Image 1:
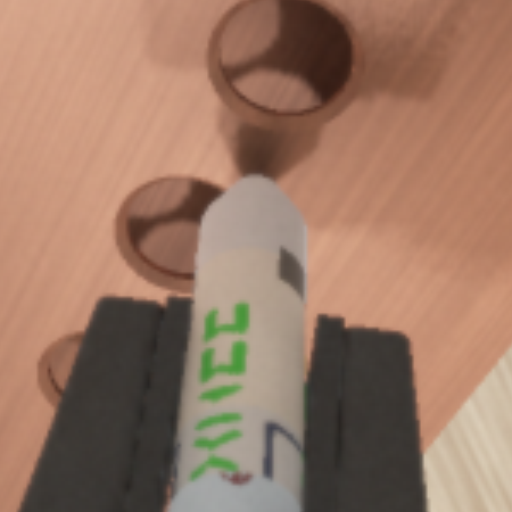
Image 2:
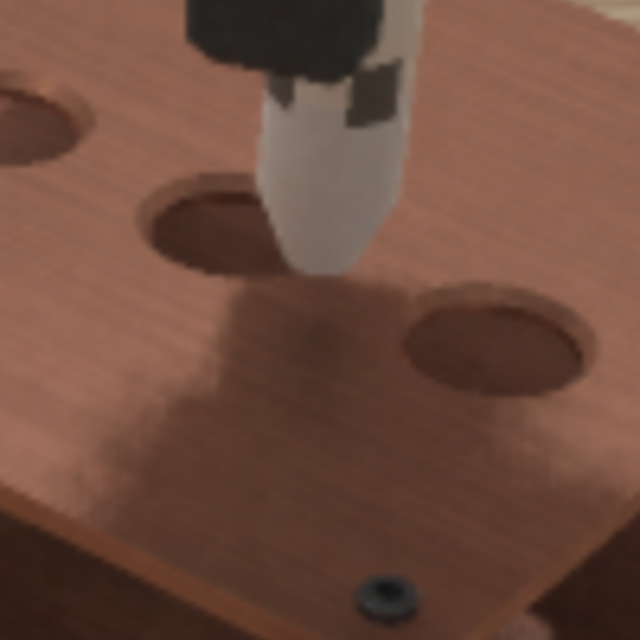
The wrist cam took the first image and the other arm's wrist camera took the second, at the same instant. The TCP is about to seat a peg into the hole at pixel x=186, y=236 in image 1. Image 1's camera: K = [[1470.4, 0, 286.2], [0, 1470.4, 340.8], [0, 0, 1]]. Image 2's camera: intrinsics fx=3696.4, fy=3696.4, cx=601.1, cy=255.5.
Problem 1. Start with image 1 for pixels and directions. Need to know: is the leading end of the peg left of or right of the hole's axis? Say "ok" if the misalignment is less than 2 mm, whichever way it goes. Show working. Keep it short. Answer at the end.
Tip at (255, 198), hole at (186, 236)
Gap along the axis ≈ 3.0 mm
Pushed straight in, it lands at (258, 181)
Its miss has a component of 62.0 px right
Scale that way ≈ 10.1 px/mm
Offset = 62.0 / 10.1 = 6.1 mm
Answer: right
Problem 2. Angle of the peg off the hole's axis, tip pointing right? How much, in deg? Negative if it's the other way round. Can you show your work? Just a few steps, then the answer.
Tip at (255, 198)
30 mm back along its center line: (242, 404)
If it were straight, that would be at (227, 409)
The difference has a component of 14.6 px right
At about 12.46 px/mm, that's 14.6 / 12.46 = 1.2 mm
Its rear end leans asin(1.2 / 30) = 2° that way, so its tip points left
Answer: -2
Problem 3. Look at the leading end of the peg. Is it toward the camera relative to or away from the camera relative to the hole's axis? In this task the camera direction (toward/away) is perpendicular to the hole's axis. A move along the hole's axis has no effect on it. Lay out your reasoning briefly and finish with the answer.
Image 1: tip at (255, 198), hole at (186, 236)
Image 2: tip at (320, 255), hole at (237, 224)
Let g be the gap along the axis, d the offset away from image 1's camera, and s the offset to the right in image 1
s ≈ 6.1 mm
In image 1 it looks -4.9 mm out along the axis: 0.6 g + 0.8 d - 0.03 s = -4.9
In image 2 it looks -1.7 mm out along the axis: 0.85 g + 0.15 d - 0.5 s = -1.7
Solving: g = 3.0 mm, d = -8.2 mm
Answer: toward
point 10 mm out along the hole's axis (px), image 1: (174, 297)
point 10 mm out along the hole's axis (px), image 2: (247, 104)
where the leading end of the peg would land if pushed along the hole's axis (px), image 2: (317, 291)
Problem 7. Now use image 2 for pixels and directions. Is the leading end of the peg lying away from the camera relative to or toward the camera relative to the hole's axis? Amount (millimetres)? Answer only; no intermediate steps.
toward, 8.2 mm
